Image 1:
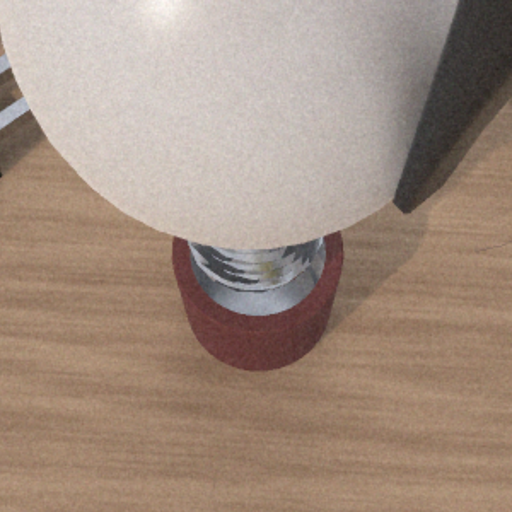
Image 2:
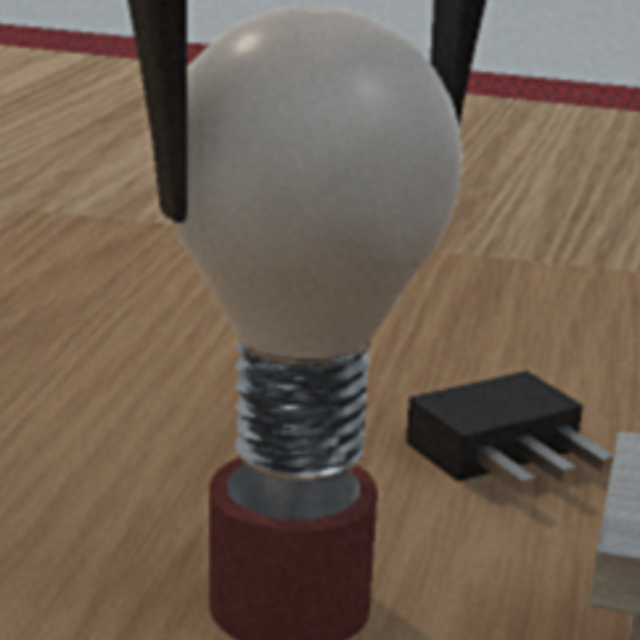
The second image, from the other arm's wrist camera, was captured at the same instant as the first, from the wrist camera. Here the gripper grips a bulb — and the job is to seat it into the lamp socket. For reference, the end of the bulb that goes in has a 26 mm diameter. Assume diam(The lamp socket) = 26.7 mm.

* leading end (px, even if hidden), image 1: (253, 230)
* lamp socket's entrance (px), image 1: (257, 250)
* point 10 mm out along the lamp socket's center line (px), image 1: (257, 228)
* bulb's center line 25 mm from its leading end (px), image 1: (252, 159)
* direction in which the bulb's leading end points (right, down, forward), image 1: [-0.01, 0.20, 0.98]
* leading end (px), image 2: (299, 452)
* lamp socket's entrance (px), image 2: (293, 486)
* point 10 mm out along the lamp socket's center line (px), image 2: (295, 441)
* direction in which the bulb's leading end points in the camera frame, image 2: [-0.02, 0.88, 0.48]
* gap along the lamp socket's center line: 7.3 mm
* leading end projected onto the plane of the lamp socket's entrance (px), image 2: (298, 485)
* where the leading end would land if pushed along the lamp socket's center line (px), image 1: (254, 246)
